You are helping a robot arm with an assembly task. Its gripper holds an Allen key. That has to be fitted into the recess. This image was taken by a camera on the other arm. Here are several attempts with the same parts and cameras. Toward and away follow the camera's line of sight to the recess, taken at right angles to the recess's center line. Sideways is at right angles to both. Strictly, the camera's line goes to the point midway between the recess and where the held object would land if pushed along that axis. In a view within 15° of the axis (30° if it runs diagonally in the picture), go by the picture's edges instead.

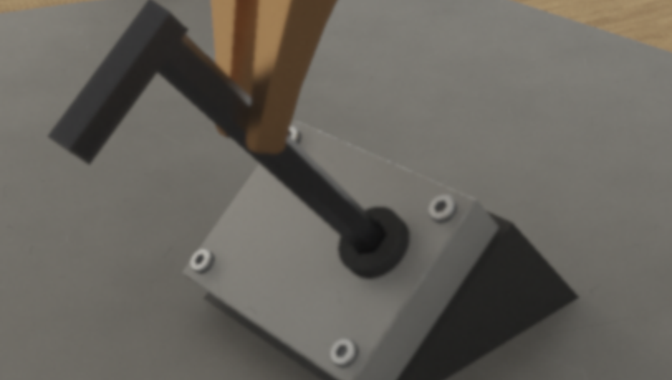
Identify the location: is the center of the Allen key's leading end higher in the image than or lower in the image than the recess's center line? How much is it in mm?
0.0 mm
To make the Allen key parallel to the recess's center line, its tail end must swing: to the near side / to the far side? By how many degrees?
0.0 degrees
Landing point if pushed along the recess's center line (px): (368, 237)

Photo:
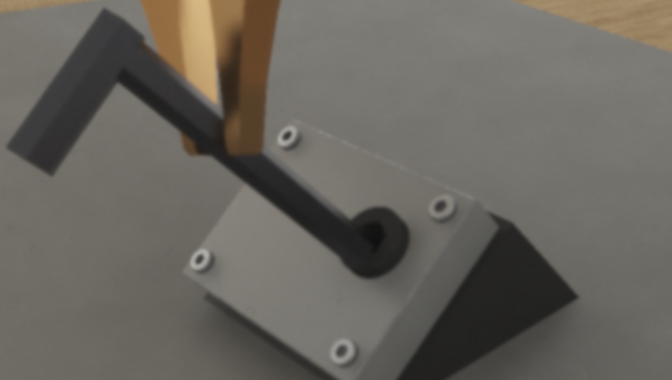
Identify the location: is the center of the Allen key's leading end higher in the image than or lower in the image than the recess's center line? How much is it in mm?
Lower, 3.4 mm
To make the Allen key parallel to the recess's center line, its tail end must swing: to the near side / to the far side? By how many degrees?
Near side, 6.6 degrees
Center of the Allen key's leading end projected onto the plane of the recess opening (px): (367, 257)

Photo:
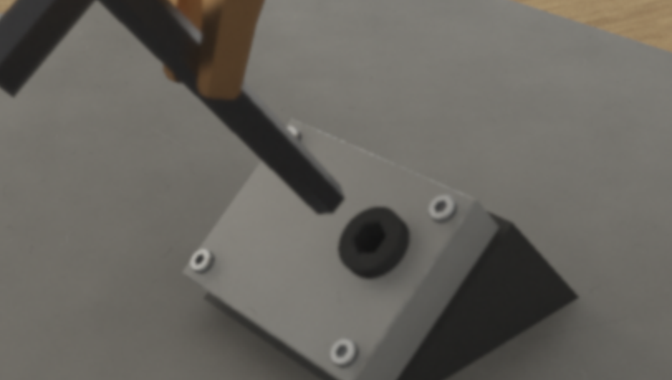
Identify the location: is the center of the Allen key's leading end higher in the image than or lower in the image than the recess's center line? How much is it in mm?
Higher, 0.1 mm
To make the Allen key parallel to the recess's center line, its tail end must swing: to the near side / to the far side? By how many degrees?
Far side, 2.6 degrees
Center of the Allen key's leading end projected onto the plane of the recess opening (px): (368, 237)

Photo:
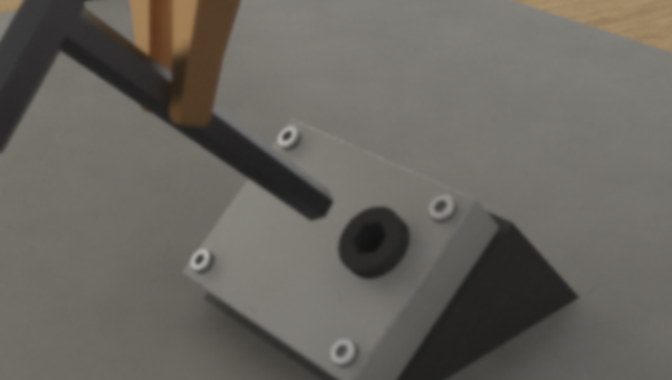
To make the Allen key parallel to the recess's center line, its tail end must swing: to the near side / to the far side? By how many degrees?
Near side, 0.9 degrees
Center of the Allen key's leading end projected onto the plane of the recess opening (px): (346, 230)

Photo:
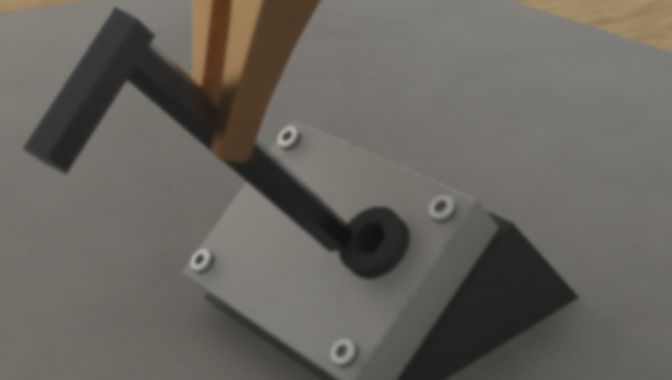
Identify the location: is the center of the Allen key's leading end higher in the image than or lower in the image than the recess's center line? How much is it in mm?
Lower, 4.5 mm
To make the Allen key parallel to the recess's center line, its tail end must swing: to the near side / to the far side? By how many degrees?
Far side, 1.0 degrees
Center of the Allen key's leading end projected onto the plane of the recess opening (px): (340, 239)

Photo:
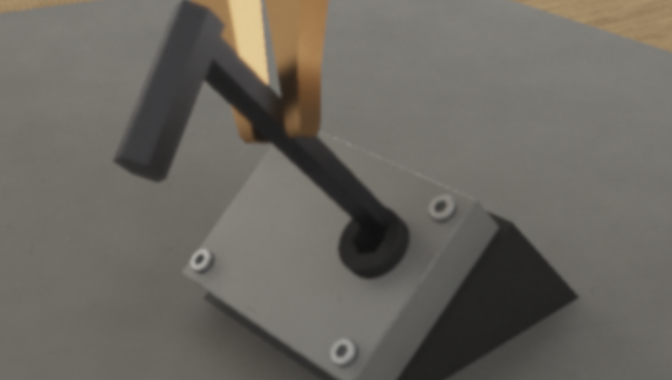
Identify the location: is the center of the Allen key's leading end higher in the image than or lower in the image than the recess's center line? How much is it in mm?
Higher, 3.9 mm
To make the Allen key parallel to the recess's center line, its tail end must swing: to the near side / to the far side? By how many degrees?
Far side, 7.6 degrees
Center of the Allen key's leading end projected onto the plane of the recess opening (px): (379, 223)

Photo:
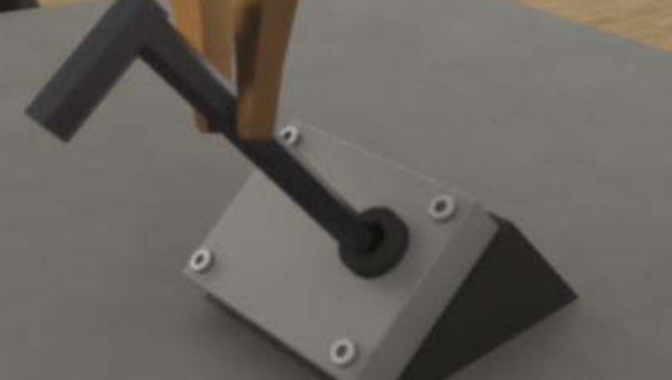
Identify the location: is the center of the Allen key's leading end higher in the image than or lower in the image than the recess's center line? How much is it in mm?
Lower, 1.6 mm
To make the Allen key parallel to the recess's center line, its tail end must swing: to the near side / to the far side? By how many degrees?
Near side, 5.7 degrees
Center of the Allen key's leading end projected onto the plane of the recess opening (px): (364, 244)
